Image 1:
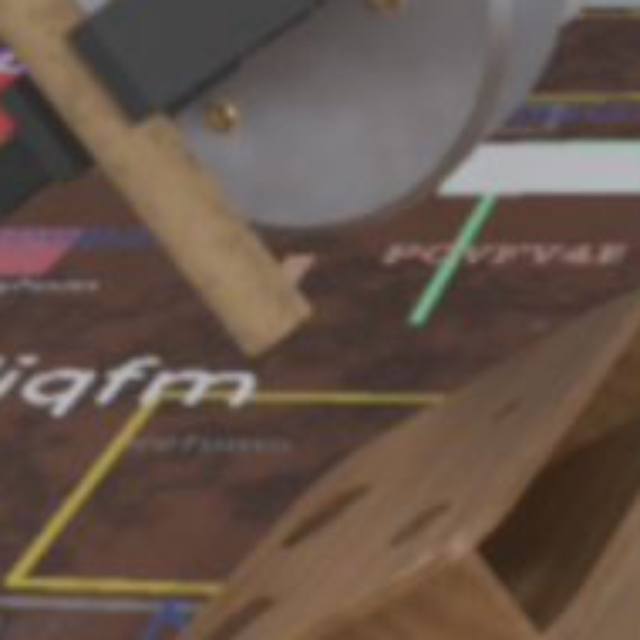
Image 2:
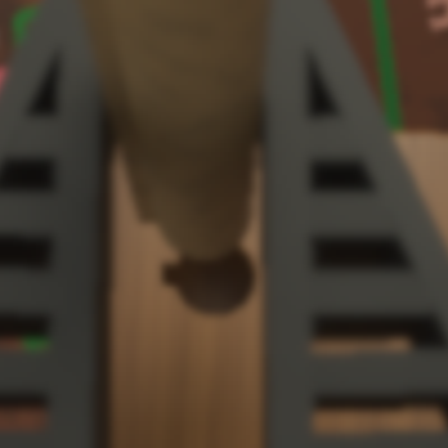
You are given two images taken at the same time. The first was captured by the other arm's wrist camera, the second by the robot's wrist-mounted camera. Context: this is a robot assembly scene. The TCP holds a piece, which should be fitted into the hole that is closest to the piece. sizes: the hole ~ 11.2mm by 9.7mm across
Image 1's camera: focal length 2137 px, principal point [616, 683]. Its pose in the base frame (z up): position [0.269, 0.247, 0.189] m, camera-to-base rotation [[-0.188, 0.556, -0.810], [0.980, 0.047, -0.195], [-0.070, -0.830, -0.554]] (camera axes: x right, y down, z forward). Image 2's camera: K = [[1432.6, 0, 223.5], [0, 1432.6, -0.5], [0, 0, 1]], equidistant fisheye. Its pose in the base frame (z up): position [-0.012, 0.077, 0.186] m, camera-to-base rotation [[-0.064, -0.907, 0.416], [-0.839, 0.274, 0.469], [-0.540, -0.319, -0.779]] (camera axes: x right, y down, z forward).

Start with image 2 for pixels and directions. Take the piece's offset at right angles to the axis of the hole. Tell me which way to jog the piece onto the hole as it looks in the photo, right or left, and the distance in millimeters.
Right, 0.9 millimeters
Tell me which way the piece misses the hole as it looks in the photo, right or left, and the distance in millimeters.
Left, 0.9 millimeters
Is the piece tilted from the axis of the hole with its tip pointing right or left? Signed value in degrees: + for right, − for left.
0
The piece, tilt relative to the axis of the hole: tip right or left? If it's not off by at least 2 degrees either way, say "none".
none
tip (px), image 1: [277, 337]
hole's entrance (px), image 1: [417, 524]
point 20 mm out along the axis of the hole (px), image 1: [327, 406]
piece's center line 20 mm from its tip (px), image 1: [180, 210]
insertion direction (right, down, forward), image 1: [0.57, 0.76, 0.31]
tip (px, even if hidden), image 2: [203, 213]
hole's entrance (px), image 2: [215, 275]
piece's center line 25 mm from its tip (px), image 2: [199, 144]
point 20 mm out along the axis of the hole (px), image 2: [213, 242]
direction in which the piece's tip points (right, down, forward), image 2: [0.00, 0.36, 0.93]
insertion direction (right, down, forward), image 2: [0.00, 0.36, 0.93]
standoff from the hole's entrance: 31.1 mm
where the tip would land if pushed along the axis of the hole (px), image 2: [207, 270]
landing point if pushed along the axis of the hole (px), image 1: [420, 524]
